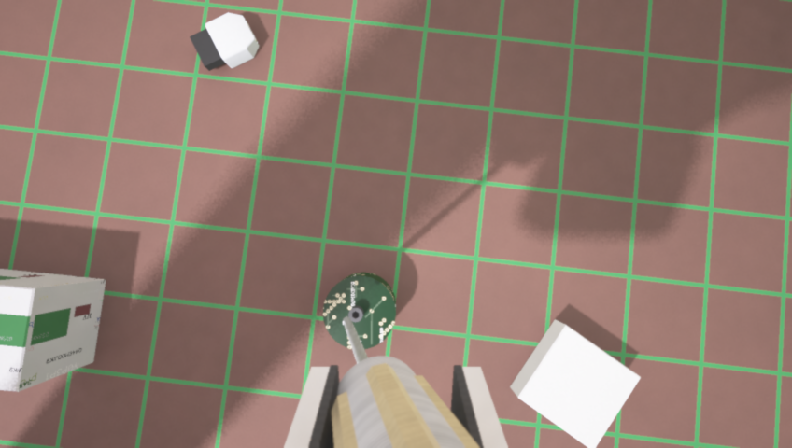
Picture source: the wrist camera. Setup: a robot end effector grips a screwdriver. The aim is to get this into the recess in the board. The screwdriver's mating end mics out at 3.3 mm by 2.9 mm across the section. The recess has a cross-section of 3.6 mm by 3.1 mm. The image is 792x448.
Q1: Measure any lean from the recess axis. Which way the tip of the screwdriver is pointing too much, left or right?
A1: It points too much to the left.

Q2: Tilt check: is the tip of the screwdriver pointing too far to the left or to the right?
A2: left

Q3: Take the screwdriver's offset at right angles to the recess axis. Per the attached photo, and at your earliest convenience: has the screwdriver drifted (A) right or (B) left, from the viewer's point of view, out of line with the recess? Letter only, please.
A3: B

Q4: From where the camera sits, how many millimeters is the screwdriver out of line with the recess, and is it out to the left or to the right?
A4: 1.9 mm, to the left

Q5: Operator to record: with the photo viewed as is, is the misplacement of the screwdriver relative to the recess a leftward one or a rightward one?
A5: Leftward

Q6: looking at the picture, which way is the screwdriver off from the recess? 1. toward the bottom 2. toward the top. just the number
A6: 2

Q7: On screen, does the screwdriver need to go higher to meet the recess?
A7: No
